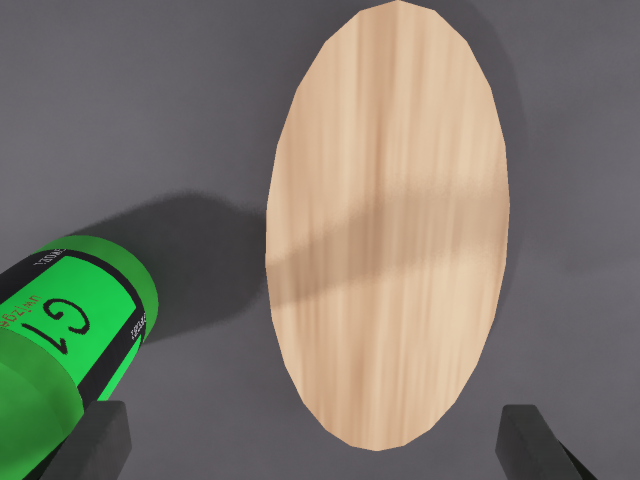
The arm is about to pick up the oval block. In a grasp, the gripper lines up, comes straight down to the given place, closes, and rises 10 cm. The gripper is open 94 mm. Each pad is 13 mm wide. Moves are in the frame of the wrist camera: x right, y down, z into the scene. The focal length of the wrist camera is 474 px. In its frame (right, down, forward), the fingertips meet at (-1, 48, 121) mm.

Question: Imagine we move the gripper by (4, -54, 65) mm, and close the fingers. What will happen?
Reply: A finger hits the oval block on the way in.
